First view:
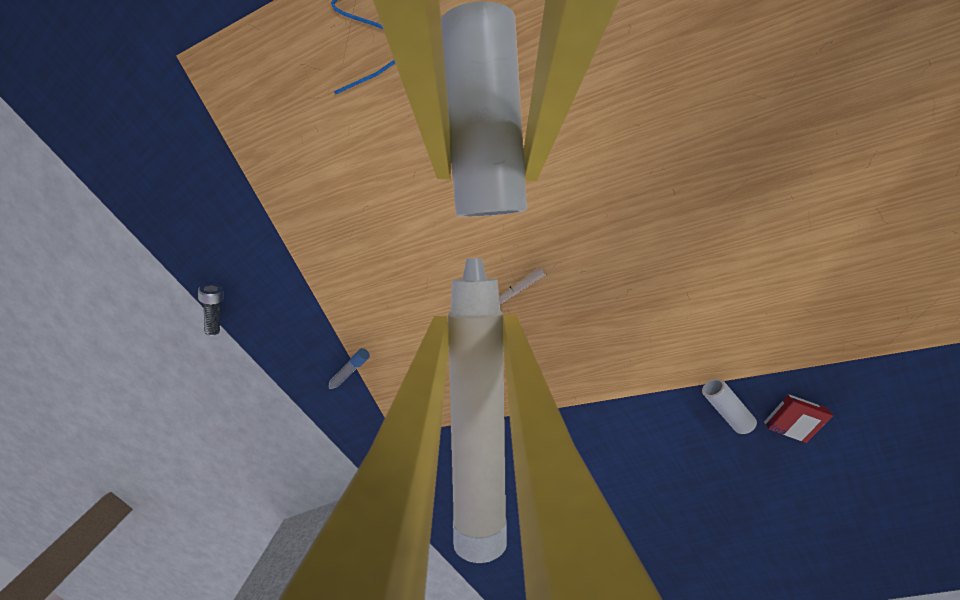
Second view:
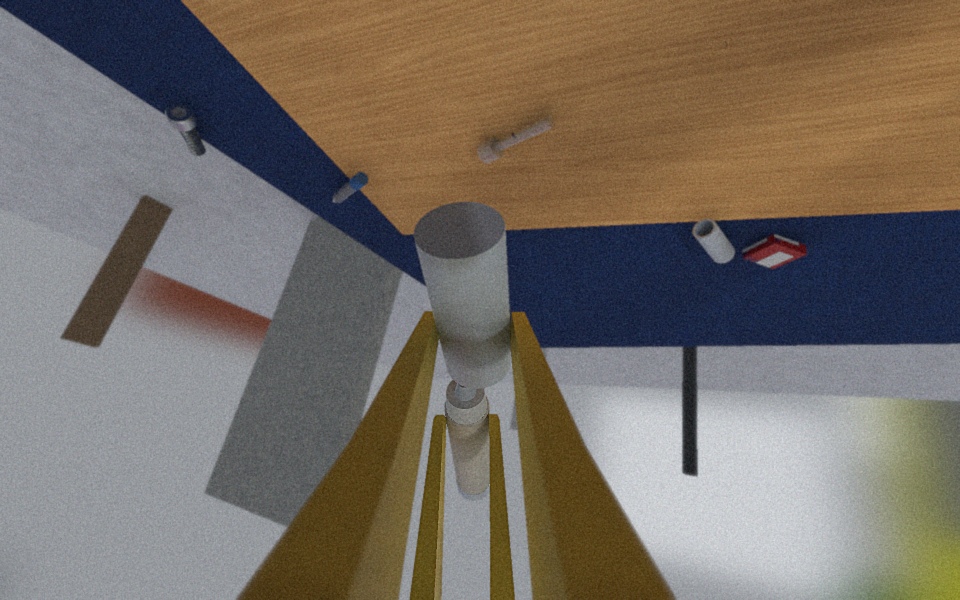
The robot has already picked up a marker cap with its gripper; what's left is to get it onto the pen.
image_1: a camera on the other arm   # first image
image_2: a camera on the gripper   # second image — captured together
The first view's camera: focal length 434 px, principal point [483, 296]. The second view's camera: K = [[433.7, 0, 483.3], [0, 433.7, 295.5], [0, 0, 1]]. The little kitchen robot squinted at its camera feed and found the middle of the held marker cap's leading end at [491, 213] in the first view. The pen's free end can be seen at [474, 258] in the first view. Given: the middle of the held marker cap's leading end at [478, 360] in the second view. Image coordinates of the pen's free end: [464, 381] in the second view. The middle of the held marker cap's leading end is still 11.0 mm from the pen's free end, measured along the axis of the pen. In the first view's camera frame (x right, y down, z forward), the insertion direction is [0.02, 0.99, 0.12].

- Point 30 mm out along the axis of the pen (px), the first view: [471, 134]
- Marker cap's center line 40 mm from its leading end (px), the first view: [479, 42]
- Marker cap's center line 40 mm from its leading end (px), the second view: [461, 245]
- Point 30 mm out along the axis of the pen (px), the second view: [457, 312]
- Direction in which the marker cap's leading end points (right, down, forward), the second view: [0.08, 0.68, 0.73]
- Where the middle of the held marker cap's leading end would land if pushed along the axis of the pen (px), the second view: [480, 382]
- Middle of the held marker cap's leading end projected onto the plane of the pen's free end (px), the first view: [492, 258]
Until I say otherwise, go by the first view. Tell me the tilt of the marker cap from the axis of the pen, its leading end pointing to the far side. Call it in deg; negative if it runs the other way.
0
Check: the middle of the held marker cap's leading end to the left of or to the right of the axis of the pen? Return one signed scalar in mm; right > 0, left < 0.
4.5
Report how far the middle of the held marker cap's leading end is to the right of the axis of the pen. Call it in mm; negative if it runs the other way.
4.5
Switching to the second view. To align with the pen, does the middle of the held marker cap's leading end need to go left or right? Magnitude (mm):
Left, 4.4 mm
